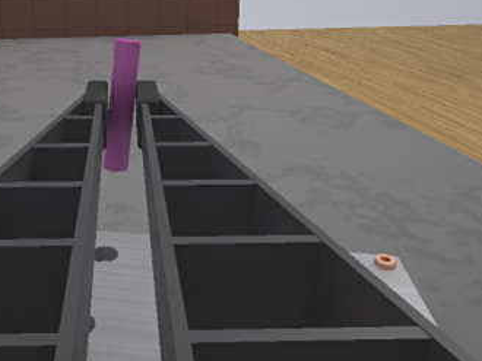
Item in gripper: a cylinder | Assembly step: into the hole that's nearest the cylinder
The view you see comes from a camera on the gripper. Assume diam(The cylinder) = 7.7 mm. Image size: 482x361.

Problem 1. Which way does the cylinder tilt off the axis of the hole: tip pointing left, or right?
left
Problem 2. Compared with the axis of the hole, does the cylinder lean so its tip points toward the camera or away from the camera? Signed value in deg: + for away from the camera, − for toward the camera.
-4
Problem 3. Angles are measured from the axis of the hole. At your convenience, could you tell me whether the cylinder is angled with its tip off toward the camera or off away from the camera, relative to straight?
Toward
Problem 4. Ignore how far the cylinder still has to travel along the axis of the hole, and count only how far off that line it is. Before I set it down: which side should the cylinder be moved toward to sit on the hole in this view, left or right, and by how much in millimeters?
Left, 4 millimeters
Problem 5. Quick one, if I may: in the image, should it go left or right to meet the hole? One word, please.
left
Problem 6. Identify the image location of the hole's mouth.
(104, 254)
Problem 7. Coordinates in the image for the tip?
(115, 167)
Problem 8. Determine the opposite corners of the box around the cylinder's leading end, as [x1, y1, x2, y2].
[102, 163, 127, 171]
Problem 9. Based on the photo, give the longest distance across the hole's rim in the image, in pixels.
28 px
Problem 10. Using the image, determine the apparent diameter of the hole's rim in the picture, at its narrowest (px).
16 px
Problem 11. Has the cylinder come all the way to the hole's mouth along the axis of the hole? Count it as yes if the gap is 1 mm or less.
no
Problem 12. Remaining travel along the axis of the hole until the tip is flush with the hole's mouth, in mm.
30 mm
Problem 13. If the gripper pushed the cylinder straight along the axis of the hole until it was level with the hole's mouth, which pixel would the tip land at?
(116, 255)
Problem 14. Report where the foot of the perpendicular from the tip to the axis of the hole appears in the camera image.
(102, 166)
